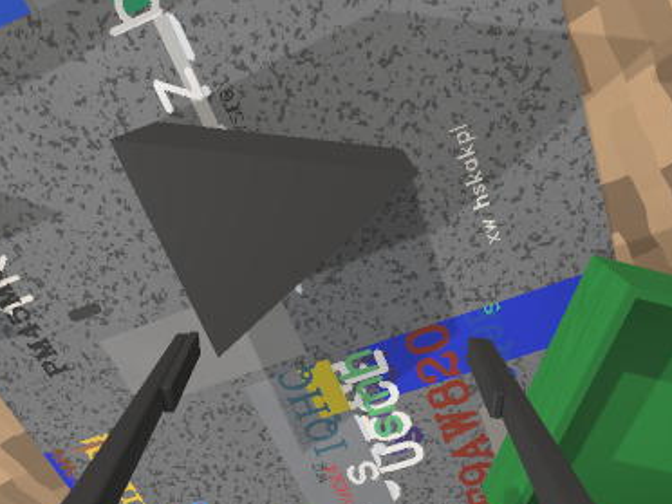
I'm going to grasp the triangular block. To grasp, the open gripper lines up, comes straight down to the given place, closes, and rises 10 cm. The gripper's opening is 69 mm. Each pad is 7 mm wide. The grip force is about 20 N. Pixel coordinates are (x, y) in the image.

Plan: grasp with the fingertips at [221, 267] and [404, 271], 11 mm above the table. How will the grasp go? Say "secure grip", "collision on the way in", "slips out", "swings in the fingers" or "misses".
collision on the way in
